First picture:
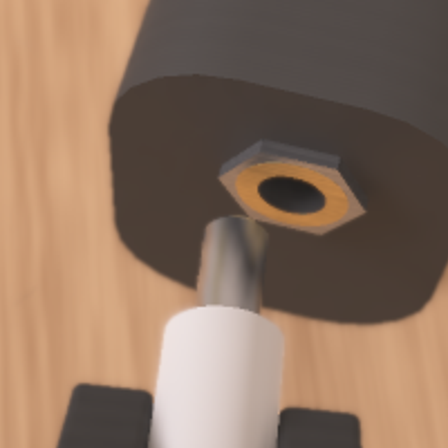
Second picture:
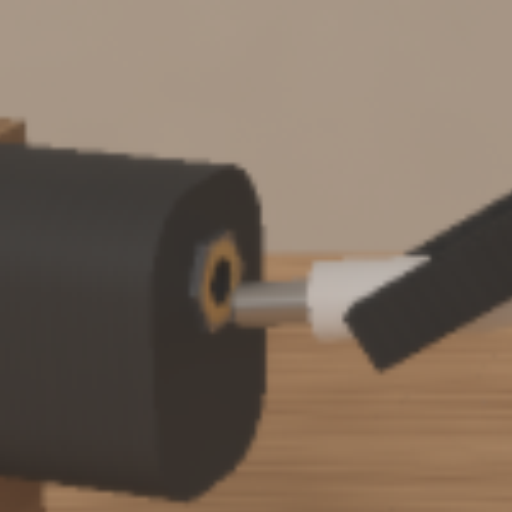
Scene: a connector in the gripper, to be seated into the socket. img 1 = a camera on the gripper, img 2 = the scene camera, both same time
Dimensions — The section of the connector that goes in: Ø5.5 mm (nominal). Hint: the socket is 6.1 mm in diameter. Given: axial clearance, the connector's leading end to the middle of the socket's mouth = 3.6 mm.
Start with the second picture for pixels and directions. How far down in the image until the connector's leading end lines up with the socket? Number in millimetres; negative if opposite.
-2.7

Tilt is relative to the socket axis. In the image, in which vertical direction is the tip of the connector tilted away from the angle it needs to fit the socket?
Down

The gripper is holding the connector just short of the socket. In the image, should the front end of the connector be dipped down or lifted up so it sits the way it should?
up

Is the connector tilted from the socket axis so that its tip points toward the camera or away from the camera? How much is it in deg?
5 deg toward

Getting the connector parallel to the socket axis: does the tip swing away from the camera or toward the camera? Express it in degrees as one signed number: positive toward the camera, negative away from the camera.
-5

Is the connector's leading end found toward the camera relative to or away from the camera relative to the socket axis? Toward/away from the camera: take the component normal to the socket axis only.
Toward
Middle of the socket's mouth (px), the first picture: x=291, y=195
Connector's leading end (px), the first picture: x=237, y=228
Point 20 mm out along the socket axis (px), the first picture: x=238, y=408
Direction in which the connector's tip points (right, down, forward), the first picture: [0.08, -0.81, 0.58]
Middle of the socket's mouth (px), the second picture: x=220, y=281
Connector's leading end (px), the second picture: x=234, y=305
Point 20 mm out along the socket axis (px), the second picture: x=371, y=298
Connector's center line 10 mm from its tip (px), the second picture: x=312, y=302
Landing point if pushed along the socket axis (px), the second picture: x=207, y=302
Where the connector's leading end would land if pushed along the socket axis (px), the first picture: x=246, y=193

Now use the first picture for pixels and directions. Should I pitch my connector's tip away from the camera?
No.
